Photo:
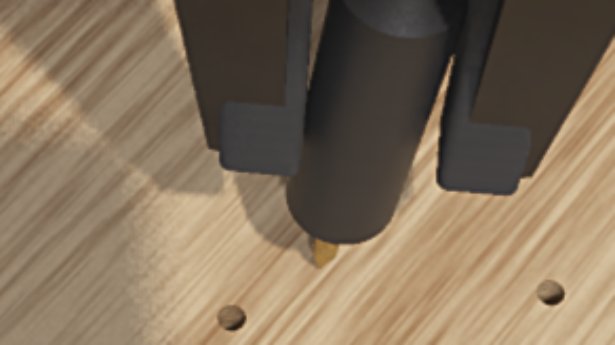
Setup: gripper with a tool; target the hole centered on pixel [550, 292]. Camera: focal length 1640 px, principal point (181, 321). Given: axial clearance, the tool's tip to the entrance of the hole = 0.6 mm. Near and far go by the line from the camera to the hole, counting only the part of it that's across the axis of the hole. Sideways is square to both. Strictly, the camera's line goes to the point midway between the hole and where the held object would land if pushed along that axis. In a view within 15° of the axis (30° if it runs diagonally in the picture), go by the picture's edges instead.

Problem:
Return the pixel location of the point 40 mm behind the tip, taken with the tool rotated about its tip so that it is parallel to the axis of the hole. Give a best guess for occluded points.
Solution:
(361, 54)
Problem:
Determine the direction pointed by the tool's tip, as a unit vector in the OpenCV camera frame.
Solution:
[-0.05, 0.40, 0.91]
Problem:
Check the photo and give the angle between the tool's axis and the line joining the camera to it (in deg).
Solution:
27°
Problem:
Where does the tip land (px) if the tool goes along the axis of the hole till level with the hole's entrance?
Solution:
(319, 269)
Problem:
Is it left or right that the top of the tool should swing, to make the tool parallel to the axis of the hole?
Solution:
left
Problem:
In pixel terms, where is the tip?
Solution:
(319, 267)
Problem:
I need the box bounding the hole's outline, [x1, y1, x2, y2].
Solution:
[536, 279, 565, 305]
